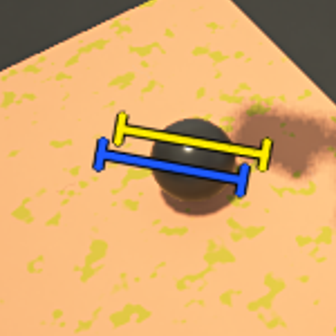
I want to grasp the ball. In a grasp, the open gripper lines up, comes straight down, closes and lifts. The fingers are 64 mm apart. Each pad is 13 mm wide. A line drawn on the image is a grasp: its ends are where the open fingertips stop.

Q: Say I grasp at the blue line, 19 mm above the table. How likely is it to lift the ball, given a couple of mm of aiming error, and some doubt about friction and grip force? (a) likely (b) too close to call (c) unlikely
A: a
